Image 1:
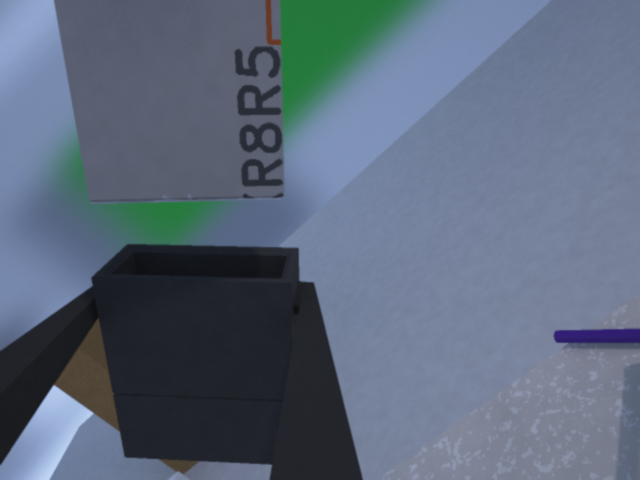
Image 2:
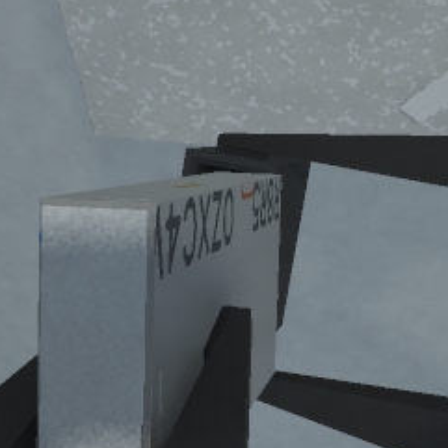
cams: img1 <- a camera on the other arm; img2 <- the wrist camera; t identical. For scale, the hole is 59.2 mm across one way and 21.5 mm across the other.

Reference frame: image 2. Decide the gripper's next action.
Twist the grasped part 8° clockwise, as seen from its tail end. Shift the grasped part 16 mm to the left. Then slide it straight in.
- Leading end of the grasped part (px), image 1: [193, 193]
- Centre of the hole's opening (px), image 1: [201, 260]
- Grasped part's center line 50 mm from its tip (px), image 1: [176, 13]
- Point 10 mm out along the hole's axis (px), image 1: [199, 234]
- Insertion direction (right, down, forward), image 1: [0.00, 0.93, 0.38]
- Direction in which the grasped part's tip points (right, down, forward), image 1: [0.00, 0.93, 0.38]
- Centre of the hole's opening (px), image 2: [214, 261]
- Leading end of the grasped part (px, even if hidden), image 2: [247, 271]
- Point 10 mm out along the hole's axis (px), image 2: [206, 266]
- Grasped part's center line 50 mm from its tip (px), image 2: [204, 302]
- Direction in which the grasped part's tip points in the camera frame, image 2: [0.06, -0.08, 1.00]
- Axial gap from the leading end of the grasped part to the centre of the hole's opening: 30 mm
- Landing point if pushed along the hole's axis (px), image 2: [266, 258]
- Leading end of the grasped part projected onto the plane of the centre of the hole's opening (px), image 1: [201, 280]
